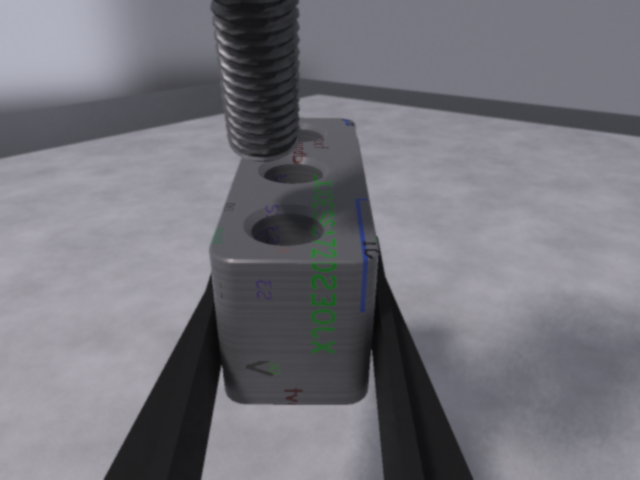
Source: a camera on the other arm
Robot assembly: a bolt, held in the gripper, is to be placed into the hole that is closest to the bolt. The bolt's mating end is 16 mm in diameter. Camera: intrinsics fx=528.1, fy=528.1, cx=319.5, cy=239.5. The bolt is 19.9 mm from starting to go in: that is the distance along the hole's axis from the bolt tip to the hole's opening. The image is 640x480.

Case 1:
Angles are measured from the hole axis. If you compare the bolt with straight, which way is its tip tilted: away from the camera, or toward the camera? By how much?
Away from the camera, 19 degrees
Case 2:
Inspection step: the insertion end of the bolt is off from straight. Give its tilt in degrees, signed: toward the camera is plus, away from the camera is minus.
-19°
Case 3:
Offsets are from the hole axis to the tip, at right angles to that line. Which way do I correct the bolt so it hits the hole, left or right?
right
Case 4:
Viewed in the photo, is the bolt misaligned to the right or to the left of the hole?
Left
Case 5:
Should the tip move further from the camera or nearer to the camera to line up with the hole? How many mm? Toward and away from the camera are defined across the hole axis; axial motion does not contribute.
2.0 mm nearer
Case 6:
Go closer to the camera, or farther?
Closer.
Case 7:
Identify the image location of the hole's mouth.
(287, 223)
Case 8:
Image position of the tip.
(264, 140)
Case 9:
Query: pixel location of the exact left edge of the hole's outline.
(250, 224)
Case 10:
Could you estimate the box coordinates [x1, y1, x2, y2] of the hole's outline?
[250, 207, 323, 241]
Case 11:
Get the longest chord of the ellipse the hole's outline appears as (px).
73
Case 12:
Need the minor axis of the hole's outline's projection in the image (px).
34
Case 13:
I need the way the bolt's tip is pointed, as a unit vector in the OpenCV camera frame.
[-0.03, 0.66, 0.75]
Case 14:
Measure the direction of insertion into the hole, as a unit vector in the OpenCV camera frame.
[-0.01, 0.87, 0.50]
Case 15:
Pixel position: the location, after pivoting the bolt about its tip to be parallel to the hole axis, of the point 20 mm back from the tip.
(259, 45)
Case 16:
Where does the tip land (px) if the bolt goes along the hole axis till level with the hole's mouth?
(267, 220)
